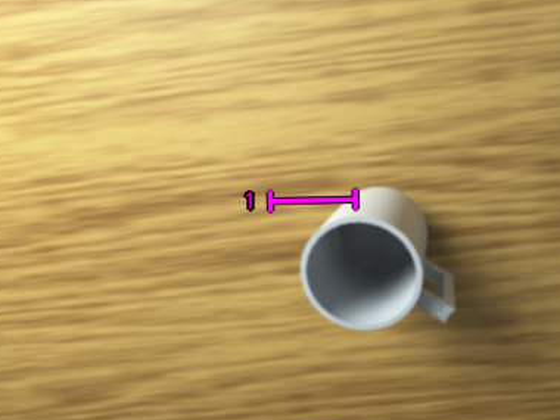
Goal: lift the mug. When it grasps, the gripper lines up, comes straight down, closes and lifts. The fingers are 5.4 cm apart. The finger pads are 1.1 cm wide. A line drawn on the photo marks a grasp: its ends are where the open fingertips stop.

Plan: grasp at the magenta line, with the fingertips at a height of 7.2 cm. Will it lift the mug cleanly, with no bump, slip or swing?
No.
